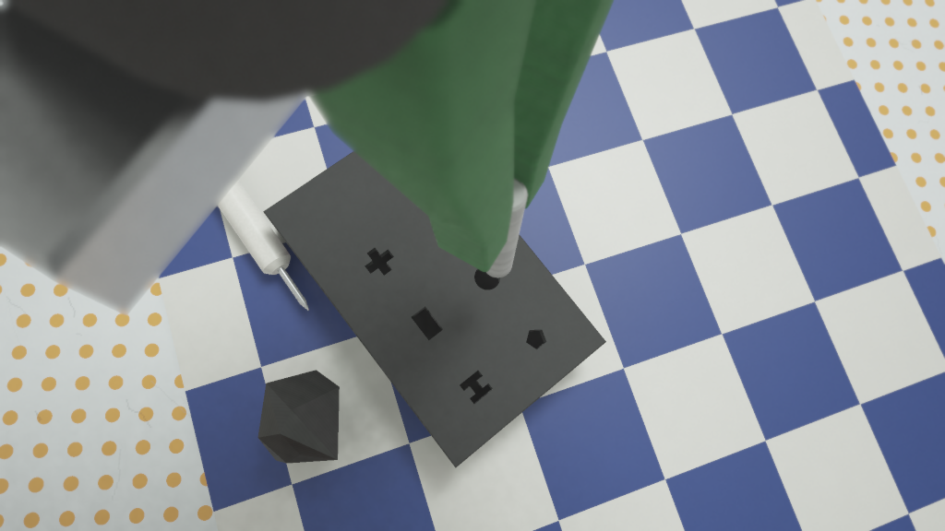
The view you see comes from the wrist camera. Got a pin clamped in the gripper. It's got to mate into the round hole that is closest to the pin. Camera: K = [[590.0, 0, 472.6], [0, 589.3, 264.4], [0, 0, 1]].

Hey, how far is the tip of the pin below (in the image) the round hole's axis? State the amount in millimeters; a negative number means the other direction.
+2
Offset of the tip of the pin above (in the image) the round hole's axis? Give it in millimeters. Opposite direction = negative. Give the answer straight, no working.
-2
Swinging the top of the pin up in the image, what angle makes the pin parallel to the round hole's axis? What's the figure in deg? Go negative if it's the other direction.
-7
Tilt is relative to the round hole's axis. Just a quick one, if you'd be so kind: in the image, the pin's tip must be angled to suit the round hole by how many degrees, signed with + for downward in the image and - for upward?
-7°
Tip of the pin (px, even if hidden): (497, 264)
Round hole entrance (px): (487, 277)
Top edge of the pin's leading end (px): (497, 253)
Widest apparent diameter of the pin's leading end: 24 px
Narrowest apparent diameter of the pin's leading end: 22 px
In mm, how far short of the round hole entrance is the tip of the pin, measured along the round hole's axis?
Hard to tell when looking along the axis: roughly 11 to 30 mm. A look from the side would settle it.
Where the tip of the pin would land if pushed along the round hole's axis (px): (486, 282)
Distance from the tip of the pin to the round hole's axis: 2 mm
